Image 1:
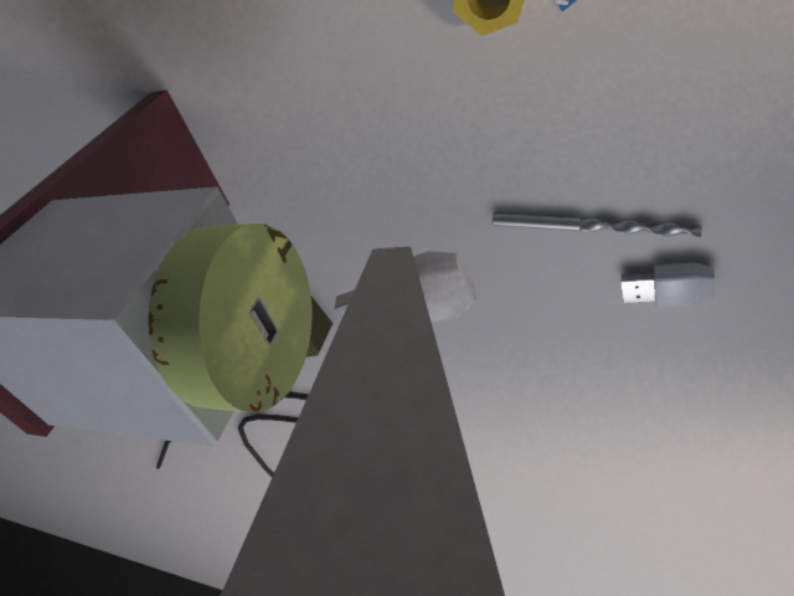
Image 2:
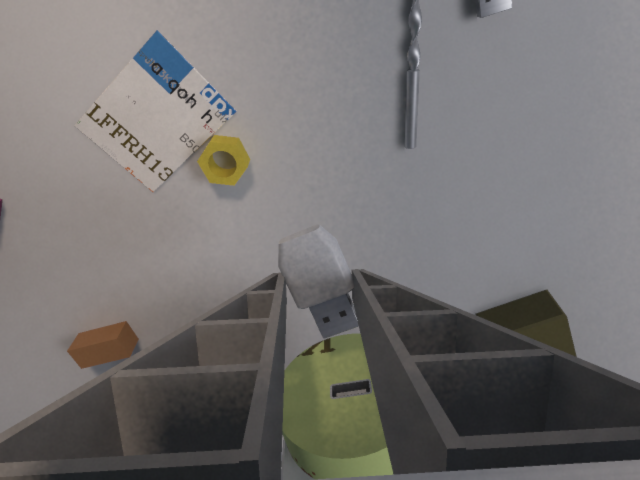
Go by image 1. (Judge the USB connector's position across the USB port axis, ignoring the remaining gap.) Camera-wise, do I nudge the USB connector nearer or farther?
nearer
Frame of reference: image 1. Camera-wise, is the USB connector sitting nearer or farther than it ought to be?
farther
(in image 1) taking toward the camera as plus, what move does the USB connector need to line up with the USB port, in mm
+3.1 mm
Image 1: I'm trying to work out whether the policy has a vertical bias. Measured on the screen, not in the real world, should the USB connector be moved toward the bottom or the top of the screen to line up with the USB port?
Bottom
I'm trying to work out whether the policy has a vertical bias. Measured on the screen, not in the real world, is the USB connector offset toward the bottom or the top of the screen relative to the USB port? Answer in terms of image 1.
Top
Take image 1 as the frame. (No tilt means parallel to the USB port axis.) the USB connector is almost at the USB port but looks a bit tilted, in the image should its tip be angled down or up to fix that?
its tip should be angled up.
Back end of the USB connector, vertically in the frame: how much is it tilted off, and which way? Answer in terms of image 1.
18°, up
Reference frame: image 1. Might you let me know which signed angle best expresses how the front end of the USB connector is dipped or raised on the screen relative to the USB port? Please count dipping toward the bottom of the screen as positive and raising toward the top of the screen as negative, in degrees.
+18°
